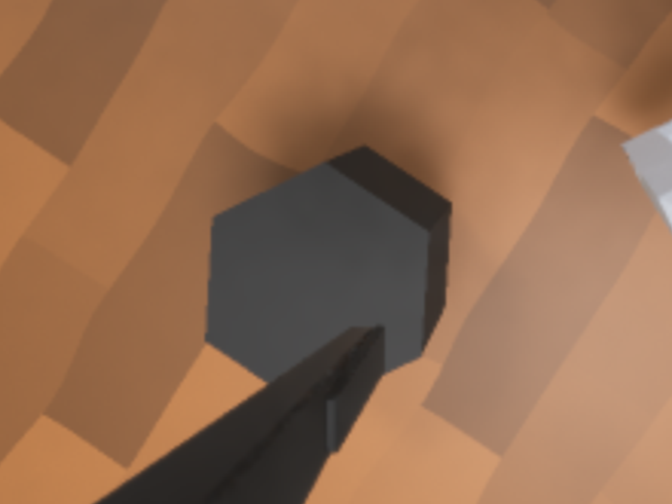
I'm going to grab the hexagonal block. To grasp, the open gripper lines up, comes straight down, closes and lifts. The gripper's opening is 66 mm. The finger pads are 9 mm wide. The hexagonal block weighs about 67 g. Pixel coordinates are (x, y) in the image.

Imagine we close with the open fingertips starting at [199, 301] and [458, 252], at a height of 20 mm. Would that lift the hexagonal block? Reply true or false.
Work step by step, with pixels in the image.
Way in: clear.
The fingers overlap it by 14 mm from their tips.
Width at the pads: 53 mm
Once gripped, the pads press on it about 15° from head-on.
Weight: about 67 g
Center of mass: [339, 266], 1 mm horizontally from the middle of where it's gripped
The pads can hold that.
Answer: true
